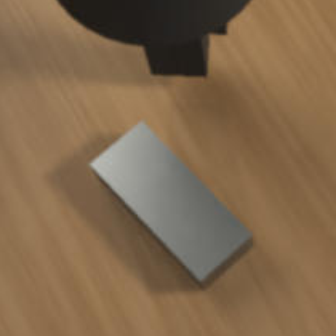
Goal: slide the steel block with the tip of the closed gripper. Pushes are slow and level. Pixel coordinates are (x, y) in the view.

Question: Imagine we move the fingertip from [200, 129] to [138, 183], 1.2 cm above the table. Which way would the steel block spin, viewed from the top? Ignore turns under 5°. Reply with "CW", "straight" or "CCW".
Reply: CCW
